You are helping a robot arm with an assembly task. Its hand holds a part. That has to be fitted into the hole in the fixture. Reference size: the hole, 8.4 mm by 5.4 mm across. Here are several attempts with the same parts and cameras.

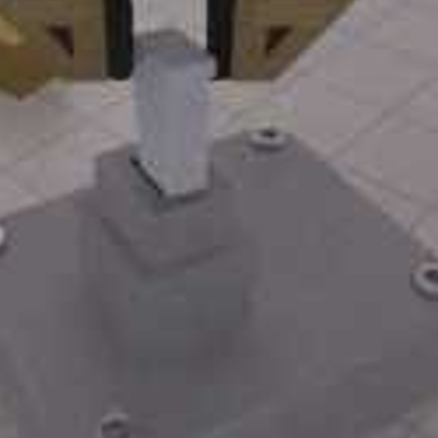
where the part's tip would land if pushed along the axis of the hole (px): [172, 180]

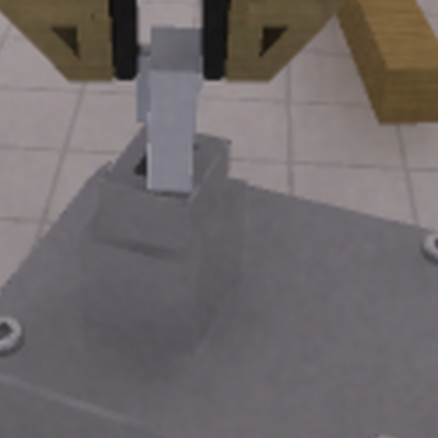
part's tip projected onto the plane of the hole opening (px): [168, 173]

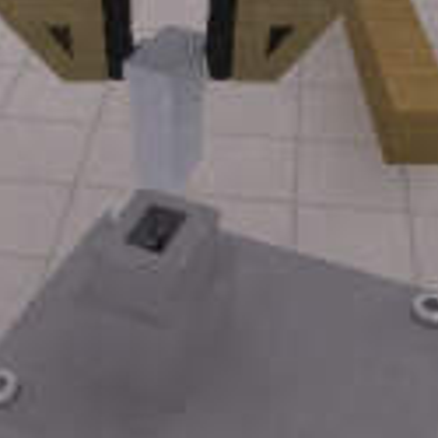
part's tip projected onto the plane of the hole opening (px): [168, 232]

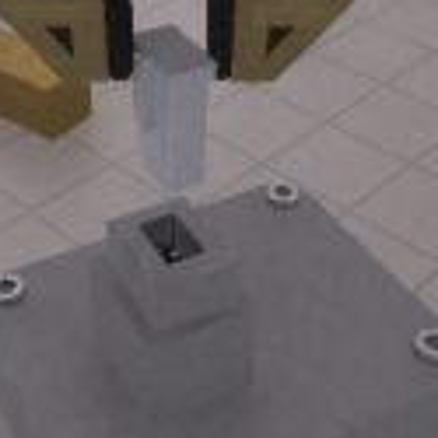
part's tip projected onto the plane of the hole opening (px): [170, 238]
